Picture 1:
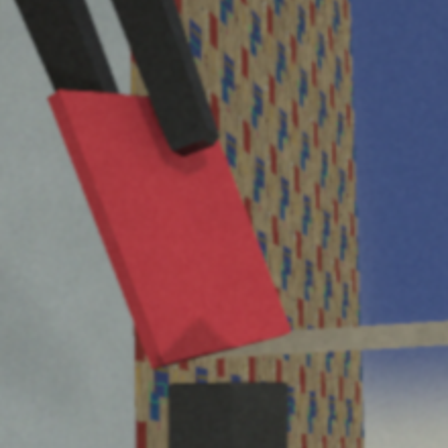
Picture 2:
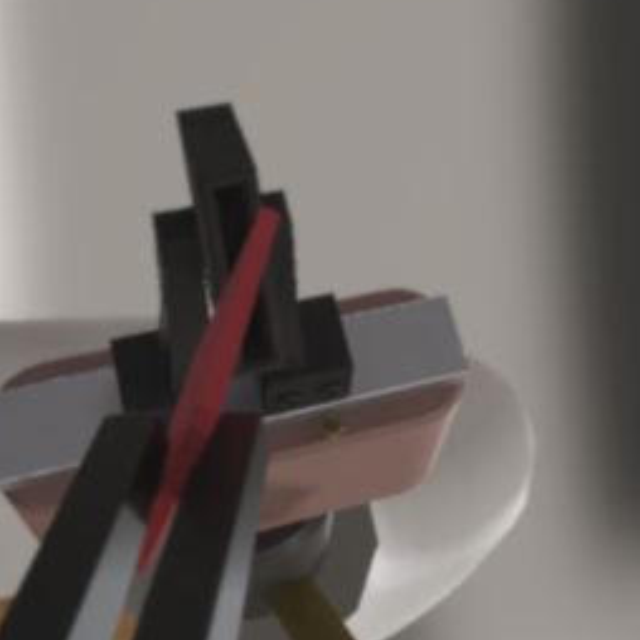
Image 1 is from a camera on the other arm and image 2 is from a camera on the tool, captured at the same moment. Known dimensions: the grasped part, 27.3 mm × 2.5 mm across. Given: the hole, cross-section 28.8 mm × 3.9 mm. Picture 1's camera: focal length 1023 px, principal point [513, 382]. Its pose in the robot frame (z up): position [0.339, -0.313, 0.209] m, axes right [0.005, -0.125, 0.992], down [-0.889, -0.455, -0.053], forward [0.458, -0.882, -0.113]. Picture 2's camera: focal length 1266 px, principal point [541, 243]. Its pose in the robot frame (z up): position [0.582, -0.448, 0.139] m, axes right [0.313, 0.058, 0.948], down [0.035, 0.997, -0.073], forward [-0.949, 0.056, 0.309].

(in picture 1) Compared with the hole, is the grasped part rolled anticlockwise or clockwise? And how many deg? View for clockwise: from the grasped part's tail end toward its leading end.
Clockwise, 27.0 degrees
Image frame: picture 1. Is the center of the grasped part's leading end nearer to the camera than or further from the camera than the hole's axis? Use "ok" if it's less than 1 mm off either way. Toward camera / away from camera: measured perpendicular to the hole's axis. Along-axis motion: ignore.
Further
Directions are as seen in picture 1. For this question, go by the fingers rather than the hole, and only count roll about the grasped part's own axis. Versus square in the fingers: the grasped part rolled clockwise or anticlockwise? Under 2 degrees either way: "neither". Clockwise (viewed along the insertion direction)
Clockwise
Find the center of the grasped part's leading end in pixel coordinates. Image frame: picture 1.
[227, 349]
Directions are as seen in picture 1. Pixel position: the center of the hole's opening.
[234, 382]
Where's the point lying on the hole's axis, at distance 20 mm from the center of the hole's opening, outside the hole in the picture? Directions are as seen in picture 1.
[234, 241]
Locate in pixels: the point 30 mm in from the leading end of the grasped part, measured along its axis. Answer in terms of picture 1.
[151, 151]
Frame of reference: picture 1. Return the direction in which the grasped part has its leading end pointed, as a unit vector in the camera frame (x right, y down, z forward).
[0.35, 0.94, 0.05]
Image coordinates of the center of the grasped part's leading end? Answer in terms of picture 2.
[236, 286]
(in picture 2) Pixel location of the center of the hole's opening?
[244, 279]
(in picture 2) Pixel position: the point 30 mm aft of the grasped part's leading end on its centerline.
[185, 442]
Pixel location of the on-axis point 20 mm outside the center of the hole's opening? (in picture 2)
[271, 360]
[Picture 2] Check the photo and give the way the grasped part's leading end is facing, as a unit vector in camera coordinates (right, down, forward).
[-0.01, -0.56, 0.83]
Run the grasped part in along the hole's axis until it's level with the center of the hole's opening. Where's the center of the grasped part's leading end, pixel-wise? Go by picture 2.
[230, 269]
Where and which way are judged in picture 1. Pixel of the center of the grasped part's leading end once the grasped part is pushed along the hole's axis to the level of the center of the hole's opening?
[227, 382]
